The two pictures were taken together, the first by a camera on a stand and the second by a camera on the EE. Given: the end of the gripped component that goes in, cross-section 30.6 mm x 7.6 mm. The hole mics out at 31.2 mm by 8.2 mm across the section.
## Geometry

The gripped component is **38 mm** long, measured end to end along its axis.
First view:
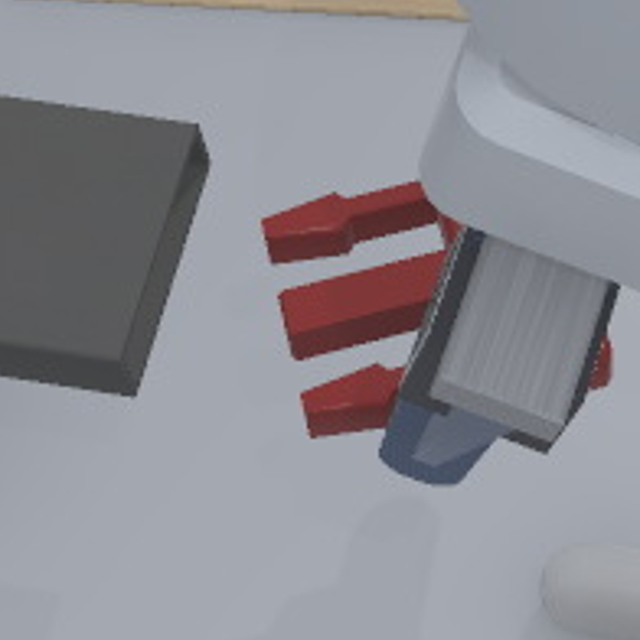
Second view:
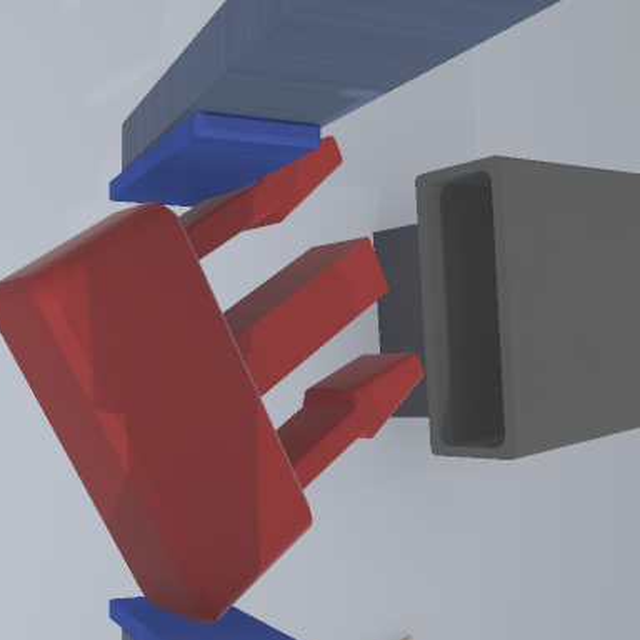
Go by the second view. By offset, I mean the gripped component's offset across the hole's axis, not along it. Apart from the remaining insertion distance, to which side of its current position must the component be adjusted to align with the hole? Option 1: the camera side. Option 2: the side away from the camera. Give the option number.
1

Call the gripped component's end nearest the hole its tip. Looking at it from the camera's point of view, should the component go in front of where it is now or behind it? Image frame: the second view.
front

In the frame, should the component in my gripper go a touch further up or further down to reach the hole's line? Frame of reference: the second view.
down

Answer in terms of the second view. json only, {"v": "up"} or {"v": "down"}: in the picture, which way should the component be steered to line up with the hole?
{"v": "down"}

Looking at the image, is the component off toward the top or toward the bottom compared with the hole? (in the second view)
It's off toward the top of the image.

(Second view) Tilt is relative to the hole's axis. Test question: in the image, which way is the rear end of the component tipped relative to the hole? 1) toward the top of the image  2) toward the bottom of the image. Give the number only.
2
